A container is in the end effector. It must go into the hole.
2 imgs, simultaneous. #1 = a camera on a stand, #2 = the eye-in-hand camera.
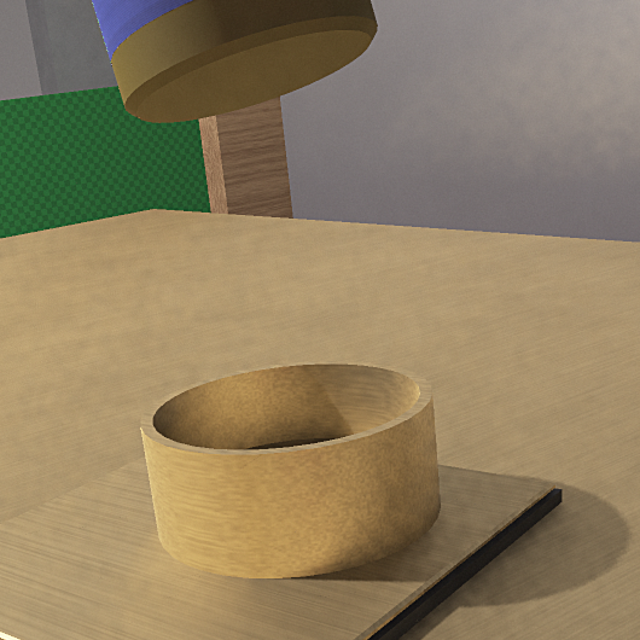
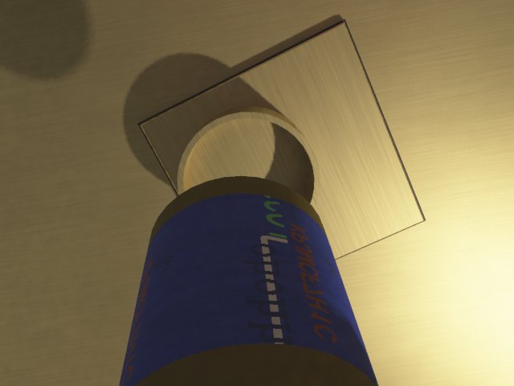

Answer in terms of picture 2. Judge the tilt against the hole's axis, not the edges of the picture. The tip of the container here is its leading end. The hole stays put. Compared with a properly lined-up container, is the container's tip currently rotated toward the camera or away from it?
The tip is rotated 15° toward the camera.

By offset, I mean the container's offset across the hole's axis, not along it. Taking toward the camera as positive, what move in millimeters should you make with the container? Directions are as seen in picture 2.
2 mm

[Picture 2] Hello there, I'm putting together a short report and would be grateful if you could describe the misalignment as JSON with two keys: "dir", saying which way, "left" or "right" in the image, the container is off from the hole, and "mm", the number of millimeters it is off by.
{"dir": "left", "mm": 2}

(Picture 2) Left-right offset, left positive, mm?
2 mm

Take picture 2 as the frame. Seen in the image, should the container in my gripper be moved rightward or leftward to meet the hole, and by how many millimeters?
Rightward, 2 mm

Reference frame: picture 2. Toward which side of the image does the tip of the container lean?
Left
